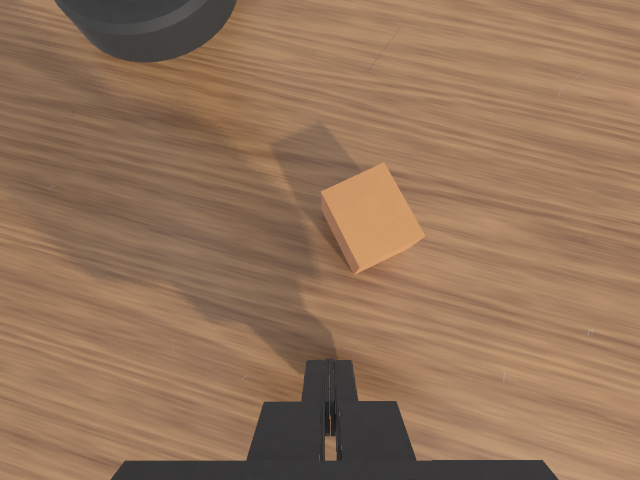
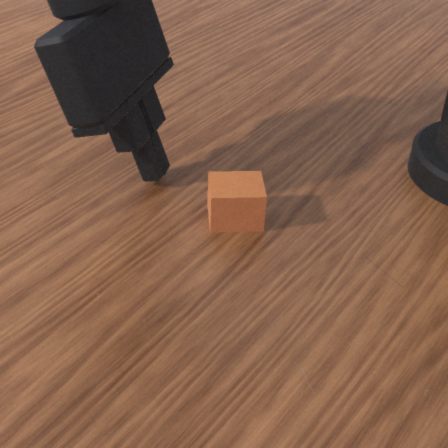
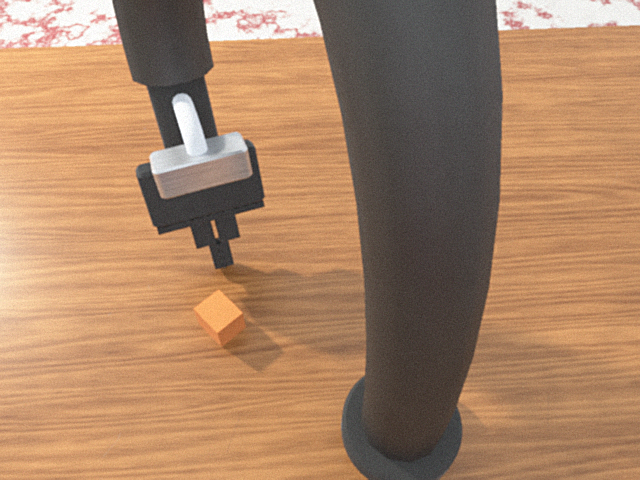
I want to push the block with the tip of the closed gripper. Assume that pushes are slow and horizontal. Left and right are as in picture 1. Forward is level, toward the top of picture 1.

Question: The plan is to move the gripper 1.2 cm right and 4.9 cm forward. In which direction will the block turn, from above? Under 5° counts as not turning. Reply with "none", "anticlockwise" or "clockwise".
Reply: none

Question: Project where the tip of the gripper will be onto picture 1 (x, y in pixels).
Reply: [356, 250]

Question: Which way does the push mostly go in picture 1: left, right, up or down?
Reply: up

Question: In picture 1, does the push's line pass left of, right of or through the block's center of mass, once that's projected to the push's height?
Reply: Through it
